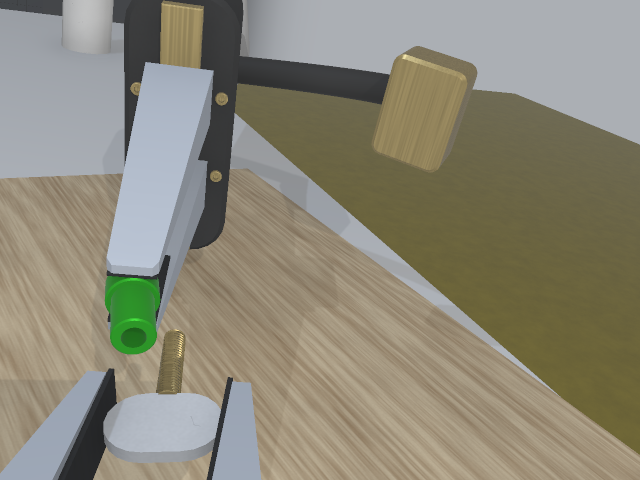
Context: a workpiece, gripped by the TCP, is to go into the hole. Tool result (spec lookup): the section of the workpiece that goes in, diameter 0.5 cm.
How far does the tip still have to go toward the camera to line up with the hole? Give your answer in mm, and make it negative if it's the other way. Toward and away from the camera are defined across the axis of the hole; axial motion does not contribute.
-6.2
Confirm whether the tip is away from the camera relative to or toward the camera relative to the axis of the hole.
toward
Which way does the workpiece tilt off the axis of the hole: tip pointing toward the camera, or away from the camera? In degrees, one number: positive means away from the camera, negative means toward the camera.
0.5
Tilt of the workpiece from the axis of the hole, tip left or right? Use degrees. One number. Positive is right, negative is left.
7.8
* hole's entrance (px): [133, 337]
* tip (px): [175, 337]
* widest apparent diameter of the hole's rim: 26 px
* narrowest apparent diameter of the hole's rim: 20 px
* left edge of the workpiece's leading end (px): [164, 337]
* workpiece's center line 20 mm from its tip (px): [167, 398]
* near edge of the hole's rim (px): [132, 327]
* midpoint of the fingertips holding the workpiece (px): [171, 397]
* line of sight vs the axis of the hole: 37.1°
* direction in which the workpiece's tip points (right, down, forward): [-0.12, -0.49, 0.86]
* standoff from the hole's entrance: 9.6 mm
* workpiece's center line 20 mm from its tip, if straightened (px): [181, 397]
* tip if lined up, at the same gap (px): [134, 363]
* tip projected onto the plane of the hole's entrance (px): [172, 313]
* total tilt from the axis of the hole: 7.8°
